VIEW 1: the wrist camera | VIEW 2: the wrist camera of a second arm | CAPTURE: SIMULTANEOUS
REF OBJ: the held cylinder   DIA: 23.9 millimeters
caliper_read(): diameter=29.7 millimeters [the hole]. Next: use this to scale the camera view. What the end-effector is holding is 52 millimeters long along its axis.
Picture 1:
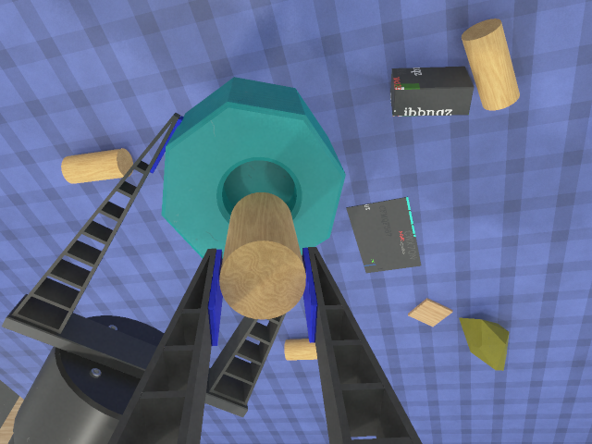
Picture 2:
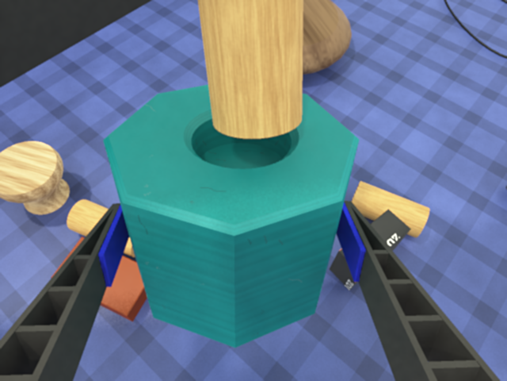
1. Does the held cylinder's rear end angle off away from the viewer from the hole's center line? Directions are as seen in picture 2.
yes
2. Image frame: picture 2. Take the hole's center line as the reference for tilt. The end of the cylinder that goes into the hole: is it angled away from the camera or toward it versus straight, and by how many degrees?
Toward the camera, 8°
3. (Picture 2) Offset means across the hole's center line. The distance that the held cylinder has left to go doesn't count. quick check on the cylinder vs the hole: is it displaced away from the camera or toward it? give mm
toward the camera, 5.2 mm
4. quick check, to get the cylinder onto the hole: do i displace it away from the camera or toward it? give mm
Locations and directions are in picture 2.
away from the camera, 5.2 mm
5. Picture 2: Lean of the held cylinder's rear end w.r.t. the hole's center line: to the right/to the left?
left
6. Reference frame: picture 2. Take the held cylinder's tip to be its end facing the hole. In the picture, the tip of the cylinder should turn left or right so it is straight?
left
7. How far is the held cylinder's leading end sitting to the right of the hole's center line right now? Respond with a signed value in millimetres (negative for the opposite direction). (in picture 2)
4.3
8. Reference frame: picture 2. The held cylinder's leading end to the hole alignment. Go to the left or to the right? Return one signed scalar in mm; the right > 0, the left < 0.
-4.3
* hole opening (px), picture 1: (259, 197)
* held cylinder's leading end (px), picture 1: (261, 222)
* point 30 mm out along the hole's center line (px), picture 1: (259, 234)
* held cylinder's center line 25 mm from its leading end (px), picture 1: (262, 245)
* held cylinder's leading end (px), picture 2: (257, 118)
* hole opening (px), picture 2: (241, 133)
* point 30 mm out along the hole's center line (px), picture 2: (242, 28)
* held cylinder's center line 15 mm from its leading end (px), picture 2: (254, 62)
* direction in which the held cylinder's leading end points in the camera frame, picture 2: [0.06, 0.83, 0.55]
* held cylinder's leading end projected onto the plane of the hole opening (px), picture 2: (256, 143)
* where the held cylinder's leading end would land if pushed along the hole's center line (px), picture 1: (261, 213)
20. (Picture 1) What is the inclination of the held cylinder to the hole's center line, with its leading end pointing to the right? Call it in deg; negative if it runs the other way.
0
